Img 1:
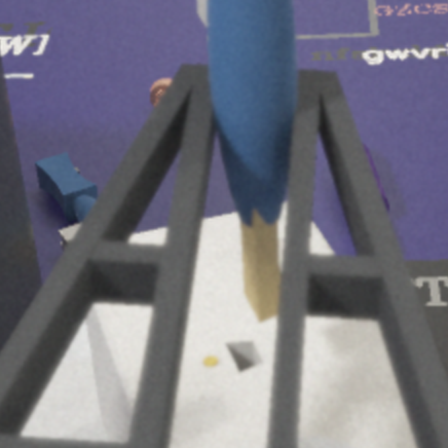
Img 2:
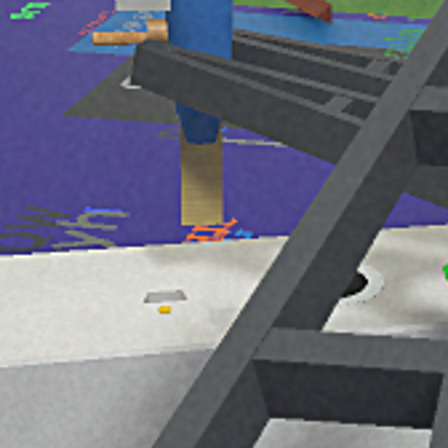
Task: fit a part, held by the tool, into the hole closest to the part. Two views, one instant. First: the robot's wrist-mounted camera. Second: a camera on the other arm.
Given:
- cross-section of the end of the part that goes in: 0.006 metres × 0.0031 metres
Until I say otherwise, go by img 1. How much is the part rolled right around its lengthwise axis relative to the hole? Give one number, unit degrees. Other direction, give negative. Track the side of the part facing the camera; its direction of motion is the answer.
0

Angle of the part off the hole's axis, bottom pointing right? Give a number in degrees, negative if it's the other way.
-1

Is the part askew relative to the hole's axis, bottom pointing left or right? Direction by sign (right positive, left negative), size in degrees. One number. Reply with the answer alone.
-1

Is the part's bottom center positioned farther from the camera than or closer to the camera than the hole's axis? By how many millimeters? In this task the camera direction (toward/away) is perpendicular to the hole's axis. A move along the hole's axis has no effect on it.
closer, 6 mm

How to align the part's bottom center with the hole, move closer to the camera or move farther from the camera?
farther

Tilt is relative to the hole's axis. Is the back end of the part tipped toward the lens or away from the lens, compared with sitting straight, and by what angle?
Toward the lens, 2°

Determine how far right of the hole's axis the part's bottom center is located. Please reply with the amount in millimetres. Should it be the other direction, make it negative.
3
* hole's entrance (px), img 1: (245, 354)
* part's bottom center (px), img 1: (263, 306)
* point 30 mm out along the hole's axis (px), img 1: (230, 151)
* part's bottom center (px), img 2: (202, 221)
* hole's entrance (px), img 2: (165, 296)
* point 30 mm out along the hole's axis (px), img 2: (153, 110)
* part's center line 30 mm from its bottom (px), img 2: (199, 30)
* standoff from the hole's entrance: 12 mm
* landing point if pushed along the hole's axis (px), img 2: (206, 289)
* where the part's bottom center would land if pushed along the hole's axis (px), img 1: (267, 380)

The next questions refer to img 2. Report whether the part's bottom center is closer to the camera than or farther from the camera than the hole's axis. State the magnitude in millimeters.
farther, 1 mm

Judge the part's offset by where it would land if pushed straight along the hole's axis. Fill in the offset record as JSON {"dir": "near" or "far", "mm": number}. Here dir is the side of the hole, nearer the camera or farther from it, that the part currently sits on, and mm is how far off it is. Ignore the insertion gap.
{"dir": "far", "mm": 1}

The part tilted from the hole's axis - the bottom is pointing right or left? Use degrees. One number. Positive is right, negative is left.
-2
